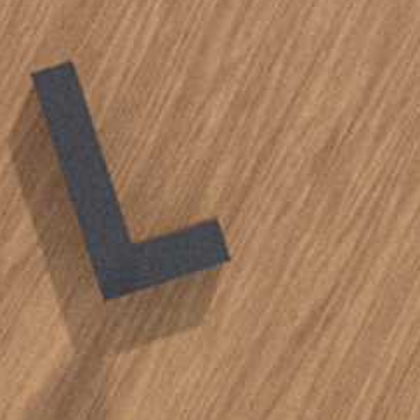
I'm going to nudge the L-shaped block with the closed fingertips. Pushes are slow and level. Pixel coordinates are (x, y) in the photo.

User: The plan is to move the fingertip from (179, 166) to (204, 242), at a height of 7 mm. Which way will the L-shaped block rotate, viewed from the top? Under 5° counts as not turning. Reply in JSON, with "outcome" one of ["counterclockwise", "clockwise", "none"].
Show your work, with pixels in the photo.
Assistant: In the photo, it goes mostly down.
The center of mass is at (113, 199).
The push's line passes right of the center of mass.
Pushing down, right of the center of mass, turns it clockwise.
Answer: {"outcome": "clockwise"}
